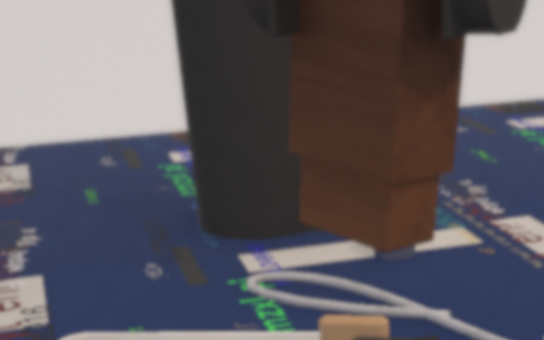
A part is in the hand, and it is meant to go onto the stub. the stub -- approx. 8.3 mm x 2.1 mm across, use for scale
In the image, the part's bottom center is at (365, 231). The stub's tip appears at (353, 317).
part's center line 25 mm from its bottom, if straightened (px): (355, 20)
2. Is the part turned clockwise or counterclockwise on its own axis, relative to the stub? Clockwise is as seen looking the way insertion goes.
clockwise
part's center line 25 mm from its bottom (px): (378, 21)
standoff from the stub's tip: 5.7 mm
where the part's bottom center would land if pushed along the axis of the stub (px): (368, 274)
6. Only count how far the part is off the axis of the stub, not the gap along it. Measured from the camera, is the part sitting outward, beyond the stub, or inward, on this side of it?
Outward
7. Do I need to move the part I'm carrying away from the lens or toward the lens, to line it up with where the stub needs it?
I need to move it toward the lens.
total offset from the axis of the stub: 15.8 mm
